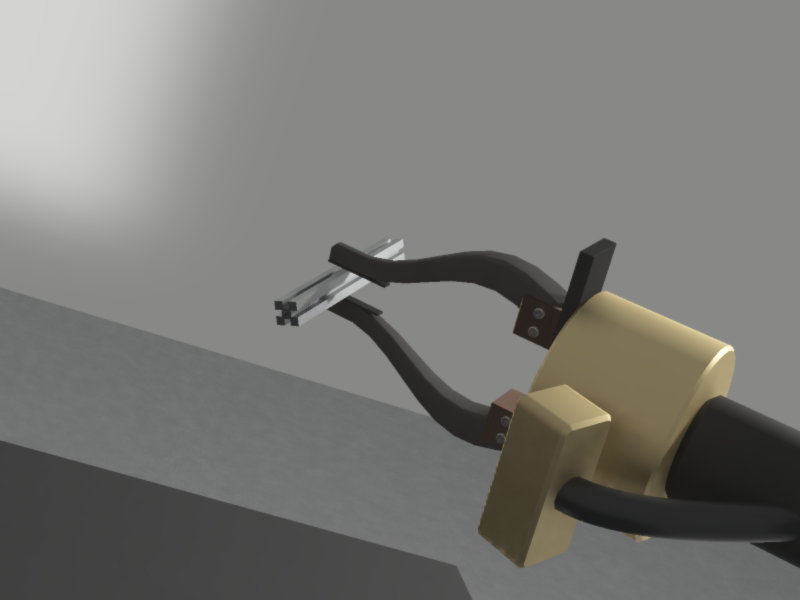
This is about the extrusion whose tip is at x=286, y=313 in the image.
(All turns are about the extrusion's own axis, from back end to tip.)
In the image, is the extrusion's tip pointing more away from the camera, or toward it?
Toward
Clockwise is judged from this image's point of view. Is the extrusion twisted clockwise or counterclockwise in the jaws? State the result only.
Counterclockwise
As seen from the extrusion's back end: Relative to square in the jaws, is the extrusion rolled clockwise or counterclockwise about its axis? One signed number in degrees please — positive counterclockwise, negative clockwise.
-20
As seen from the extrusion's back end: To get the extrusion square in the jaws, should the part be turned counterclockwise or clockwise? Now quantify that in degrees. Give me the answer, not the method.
Counterclockwise, 20°
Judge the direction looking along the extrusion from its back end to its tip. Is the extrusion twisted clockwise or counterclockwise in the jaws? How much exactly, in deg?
Clockwise, 20°
